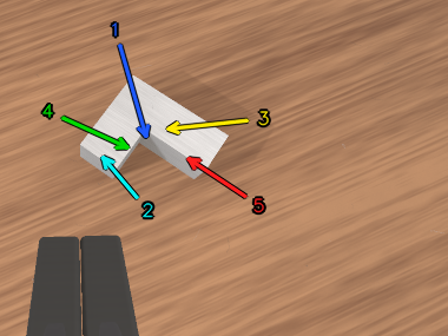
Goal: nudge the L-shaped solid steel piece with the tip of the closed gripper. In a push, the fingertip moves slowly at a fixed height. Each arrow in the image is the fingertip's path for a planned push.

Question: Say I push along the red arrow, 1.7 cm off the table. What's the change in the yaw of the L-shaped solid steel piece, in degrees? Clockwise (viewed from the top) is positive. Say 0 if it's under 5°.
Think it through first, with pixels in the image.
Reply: The push goes from [245, 196] to [189, 159].
In the image, it goes mostly left.
The center of mass is at [147, 132].
The push's line passes through the center of mass.
Pushing left, through the center of mass, slides it with almost no turn.
Answer: 0
